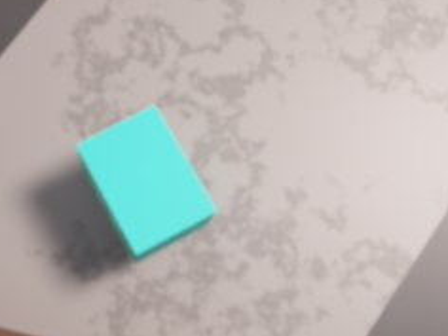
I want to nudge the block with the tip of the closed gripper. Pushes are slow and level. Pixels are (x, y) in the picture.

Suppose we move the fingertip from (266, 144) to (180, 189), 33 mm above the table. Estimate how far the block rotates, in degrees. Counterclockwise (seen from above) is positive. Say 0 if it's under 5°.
-28
